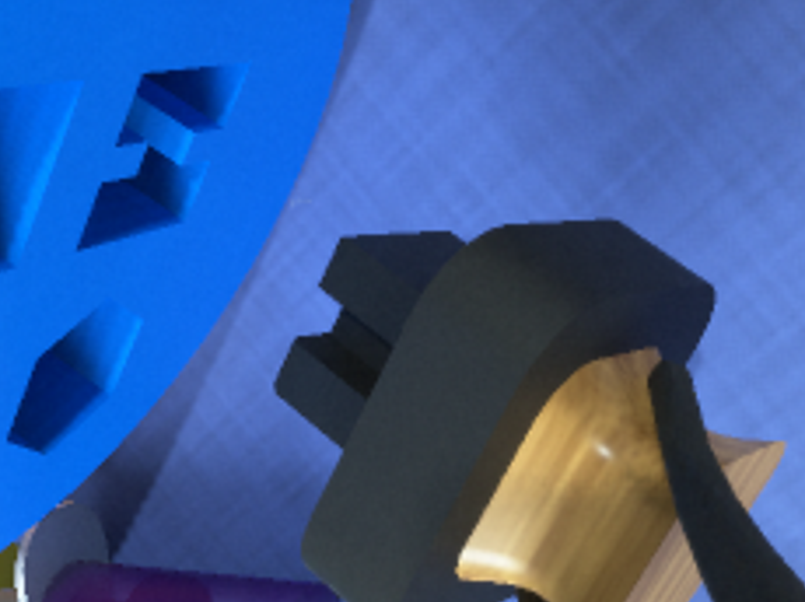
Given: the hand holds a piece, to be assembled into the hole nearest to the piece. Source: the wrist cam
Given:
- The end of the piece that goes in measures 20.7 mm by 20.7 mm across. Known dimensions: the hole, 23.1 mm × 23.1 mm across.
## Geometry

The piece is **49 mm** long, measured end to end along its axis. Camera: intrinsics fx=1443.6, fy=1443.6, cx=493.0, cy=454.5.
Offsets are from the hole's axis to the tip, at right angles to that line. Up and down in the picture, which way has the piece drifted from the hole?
Down
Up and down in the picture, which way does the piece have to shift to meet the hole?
Up
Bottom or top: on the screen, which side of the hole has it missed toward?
bottom
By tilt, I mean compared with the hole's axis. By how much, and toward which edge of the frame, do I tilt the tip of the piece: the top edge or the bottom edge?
3.6° toward the bottom edge
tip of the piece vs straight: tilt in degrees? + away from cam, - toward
+11.4°
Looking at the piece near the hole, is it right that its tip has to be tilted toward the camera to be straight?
Yes
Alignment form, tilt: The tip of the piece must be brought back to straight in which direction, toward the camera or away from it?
The tip must be brought back 11.4° toward the camera.
